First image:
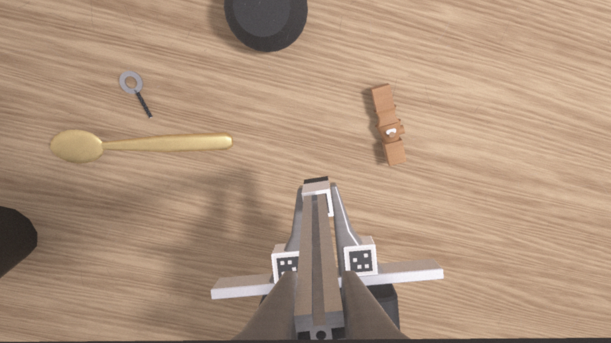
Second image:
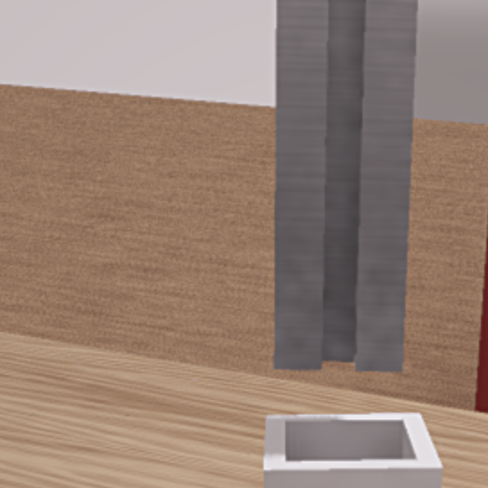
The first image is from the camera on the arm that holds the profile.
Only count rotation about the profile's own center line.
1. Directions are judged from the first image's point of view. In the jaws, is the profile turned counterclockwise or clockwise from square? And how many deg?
counterclockwise, 6 degrees
